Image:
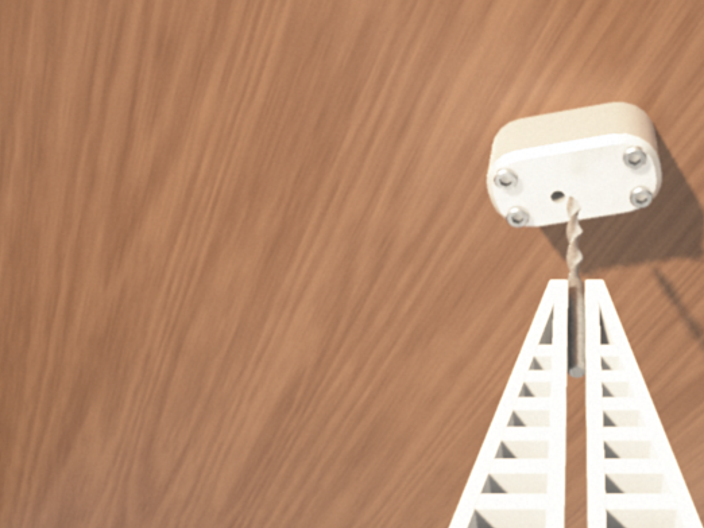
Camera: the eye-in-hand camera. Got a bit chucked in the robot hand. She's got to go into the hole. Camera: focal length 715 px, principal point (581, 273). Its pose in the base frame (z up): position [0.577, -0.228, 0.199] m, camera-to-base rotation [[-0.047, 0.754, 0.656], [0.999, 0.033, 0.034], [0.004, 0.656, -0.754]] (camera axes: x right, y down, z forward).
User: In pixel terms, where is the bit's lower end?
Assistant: (573, 201)
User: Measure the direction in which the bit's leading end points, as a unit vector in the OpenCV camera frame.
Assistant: [-0.02, -0.67, 0.75]
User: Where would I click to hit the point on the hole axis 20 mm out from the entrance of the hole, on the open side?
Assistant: (556, 250)
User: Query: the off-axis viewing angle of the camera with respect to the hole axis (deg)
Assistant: 34.9°
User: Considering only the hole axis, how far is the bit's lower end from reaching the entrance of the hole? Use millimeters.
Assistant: 7.2 mm
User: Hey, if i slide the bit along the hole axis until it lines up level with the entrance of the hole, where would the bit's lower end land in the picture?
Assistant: (574, 183)
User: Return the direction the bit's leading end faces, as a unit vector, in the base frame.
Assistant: [-0.01, -0.02, -1.00]
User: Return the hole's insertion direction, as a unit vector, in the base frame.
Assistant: [0.00, 0.00, -1.00]
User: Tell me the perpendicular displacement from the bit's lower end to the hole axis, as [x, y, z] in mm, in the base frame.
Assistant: [4.0, -3.6, 0.0]
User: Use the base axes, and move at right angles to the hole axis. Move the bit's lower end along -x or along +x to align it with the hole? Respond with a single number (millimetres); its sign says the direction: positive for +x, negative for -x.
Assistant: 4.0
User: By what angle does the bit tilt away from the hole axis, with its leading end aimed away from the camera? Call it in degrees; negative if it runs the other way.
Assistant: -0.7
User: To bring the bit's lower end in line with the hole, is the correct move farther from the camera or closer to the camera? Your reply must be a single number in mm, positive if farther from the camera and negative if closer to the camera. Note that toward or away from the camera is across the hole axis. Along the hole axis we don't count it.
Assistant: 3.9
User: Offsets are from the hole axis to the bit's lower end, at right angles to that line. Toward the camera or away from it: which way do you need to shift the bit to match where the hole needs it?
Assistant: Away
